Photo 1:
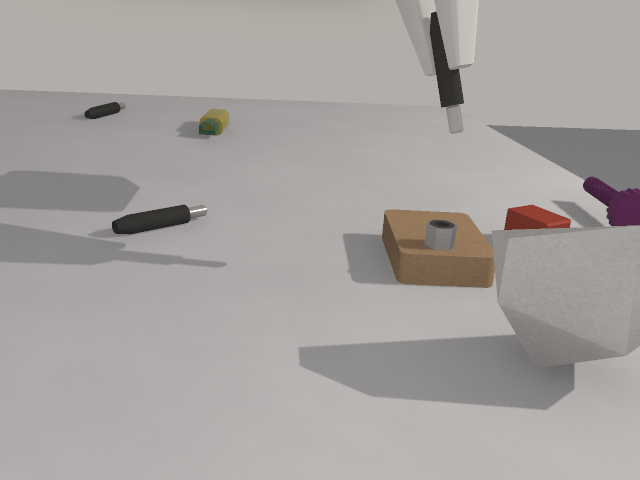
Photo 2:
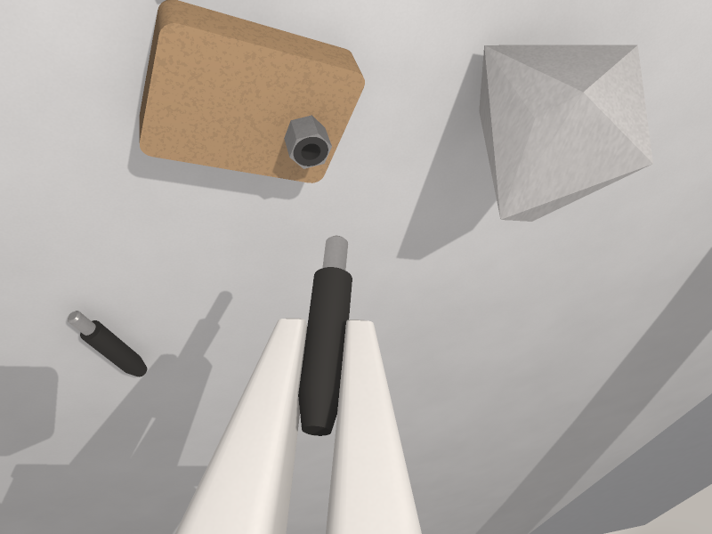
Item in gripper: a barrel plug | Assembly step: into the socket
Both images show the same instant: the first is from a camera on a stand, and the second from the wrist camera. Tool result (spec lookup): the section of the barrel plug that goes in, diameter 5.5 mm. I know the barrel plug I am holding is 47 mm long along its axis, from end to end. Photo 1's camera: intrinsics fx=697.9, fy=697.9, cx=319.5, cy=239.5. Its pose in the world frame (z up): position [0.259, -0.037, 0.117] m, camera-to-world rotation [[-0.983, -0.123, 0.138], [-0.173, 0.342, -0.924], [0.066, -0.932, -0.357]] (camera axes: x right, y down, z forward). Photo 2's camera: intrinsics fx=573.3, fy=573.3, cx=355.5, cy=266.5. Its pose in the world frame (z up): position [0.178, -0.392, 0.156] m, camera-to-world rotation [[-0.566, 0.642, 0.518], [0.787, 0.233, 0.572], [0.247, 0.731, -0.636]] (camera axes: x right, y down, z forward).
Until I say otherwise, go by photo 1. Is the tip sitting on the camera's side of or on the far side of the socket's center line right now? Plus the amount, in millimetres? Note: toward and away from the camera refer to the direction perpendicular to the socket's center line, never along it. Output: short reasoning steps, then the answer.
Photo 1: tip at (456, 133), socket at (442, 224)
Photo 2: tip at (337, 240), socket at (310, 151)
Let g be the gap along the axis, d the offset away from photo 1's camera, and s the offset to the right in photo 1
s ≈ 0.9 mm
In photo 1 it looks 36.6 mm out along the axis: 0.95 g + 0.32 d = 36.6
In photo 2 it looks 22.0 mm out along the axis: 0.62 g - 0.59 d - 0.52 s = 22.0
Solving: g = 37.9 mm, d = 1.8 mm
So: 1.8 mm to the far side

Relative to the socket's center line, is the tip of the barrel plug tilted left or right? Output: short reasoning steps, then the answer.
Tip at (456, 133)
30 mm back along its center line: (445, 56)
If it were straight, that would be at (467, 55)
The difference has a component of 22.1 px left
At about 2.62 px/mm, that's 22.1 / 2.62 = 8.4 mm
Its back end leans asin(8.4 / 30) = 16° that way, so its tip points right
So: Right

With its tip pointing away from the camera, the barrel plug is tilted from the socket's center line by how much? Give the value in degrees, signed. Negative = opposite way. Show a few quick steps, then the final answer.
If it were straight, the barrel plug would be seen about 79° from end-on
It's seen about 89° from end-on
Its back end leans 89 - 79 = 10° away from the camera, so its tip points towards the camera
So: -10

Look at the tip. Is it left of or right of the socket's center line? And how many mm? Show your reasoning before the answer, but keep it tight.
Tip at (456, 133), socket at (442, 224)
Gap along the axis ≈ 38.0 mm
Pushed straight in, it lands at (444, 223)
Its miss has a component of 2.1 px right
Scale that way ≈ 2.44 px/mm
Offset = 2.1 / 2.44 = 0.9 mm
So: 0.9 mm right
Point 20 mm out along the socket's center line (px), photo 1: (448, 177)
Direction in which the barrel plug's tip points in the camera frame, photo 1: [0.18, 0.98, 0.13]
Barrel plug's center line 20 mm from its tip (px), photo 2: (329, 311)
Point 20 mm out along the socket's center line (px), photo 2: (325, 197)
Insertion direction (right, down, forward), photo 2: [-0.25, -0.73, 0.64]
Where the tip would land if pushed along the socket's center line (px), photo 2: (307, 147)

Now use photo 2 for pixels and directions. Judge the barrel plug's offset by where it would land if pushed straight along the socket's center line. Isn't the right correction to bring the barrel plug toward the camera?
No

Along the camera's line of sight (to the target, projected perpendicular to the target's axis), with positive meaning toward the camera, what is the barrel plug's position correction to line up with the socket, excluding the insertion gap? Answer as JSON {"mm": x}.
{"mm": -2.0}

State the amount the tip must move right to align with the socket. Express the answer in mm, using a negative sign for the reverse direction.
0.6

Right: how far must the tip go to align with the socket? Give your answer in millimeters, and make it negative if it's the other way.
0.6
